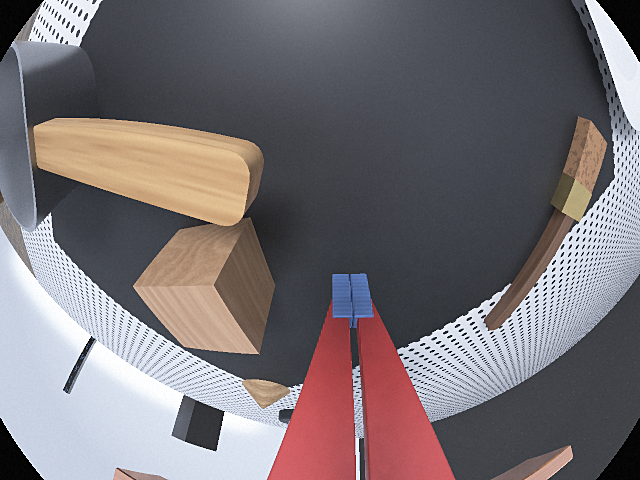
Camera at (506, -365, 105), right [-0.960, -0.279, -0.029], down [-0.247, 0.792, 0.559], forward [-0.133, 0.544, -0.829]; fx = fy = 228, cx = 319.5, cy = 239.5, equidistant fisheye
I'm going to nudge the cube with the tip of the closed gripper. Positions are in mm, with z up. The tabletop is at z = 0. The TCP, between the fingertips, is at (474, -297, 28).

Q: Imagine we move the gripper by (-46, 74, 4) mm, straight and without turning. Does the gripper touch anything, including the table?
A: No

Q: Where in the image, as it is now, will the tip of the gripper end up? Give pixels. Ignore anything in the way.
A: (370, 363)

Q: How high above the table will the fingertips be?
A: 33 mm

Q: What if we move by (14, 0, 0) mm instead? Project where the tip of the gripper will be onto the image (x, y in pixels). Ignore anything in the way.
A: (321, 273)

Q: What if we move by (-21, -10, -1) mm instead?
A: (396, 273)

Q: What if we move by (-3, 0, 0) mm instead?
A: (356, 280)

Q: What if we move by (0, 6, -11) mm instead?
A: (343, 272)
